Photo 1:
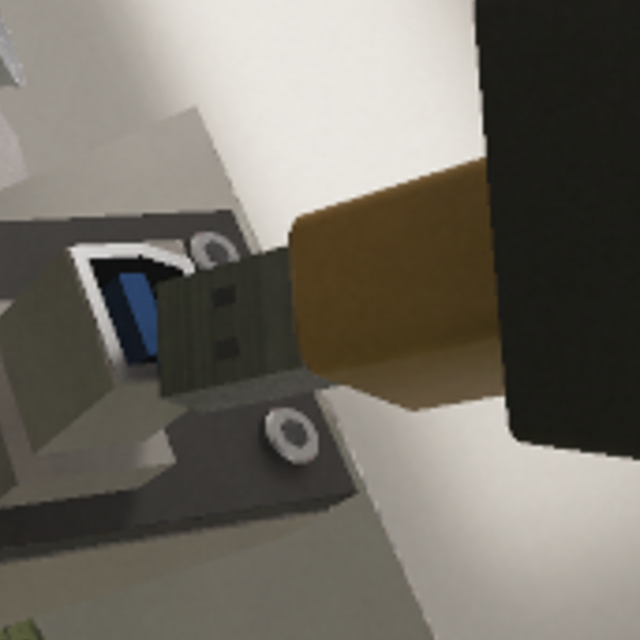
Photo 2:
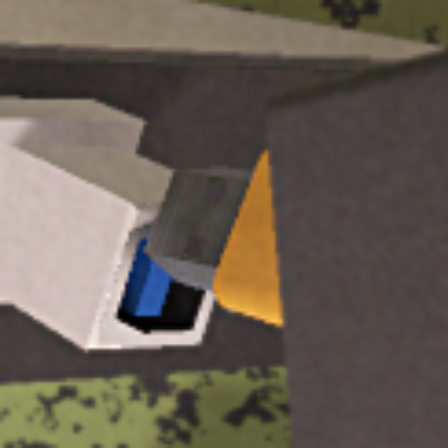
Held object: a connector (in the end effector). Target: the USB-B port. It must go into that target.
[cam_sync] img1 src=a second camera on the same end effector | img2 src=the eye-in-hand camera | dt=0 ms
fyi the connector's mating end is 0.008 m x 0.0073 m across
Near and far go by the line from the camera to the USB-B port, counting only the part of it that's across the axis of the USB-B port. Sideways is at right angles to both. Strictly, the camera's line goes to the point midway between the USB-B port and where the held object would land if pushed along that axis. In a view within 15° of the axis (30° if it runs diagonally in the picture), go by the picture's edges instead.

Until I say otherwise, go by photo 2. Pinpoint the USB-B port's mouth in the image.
(168,278)

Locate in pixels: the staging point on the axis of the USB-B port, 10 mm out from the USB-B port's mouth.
(283,338)

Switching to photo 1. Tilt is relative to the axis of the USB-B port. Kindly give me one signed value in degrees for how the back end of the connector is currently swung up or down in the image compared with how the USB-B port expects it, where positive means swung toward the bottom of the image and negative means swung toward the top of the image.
+20°

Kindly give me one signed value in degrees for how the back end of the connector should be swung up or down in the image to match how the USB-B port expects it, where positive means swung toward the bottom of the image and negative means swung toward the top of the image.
-20°

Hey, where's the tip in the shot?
(190,354)

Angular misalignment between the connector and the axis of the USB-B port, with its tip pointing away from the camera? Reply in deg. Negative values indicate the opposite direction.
-8

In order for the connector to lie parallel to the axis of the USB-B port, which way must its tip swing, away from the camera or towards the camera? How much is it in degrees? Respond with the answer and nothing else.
away, 8°

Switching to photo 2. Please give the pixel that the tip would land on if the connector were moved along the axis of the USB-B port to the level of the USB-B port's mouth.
(185,218)

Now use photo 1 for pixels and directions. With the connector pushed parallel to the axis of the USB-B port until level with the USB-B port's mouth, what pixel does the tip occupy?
(177,364)

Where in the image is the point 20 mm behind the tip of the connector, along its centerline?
(477,284)

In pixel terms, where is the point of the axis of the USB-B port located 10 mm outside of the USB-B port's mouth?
(231,237)

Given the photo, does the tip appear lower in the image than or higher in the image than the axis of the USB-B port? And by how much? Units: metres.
lower, 0.0041 m

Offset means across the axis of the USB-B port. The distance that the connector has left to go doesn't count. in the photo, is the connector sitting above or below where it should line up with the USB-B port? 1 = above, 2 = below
2

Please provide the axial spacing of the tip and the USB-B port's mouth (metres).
0.0017 m

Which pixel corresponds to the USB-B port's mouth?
(152,307)

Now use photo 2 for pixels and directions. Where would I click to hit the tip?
(204,227)

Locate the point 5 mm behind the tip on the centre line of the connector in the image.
(249,235)

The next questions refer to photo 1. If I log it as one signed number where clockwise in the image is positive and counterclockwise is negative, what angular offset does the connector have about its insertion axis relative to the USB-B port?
14°
